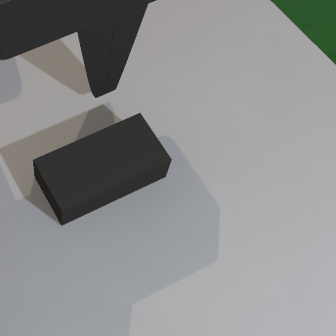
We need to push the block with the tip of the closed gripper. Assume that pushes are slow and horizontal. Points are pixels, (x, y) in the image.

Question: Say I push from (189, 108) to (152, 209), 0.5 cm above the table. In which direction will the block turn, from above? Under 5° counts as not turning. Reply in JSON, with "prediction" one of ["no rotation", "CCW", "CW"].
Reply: {"prediction": "CW"}
